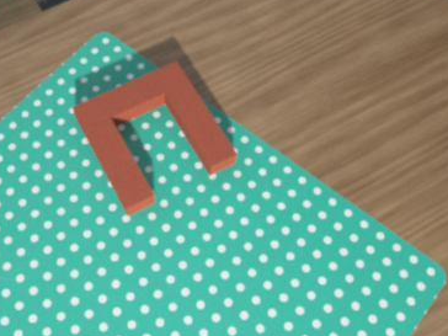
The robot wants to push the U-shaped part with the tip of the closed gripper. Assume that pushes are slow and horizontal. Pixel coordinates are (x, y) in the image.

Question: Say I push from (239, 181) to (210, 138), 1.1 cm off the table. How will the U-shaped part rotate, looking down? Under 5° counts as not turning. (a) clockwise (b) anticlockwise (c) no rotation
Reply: b
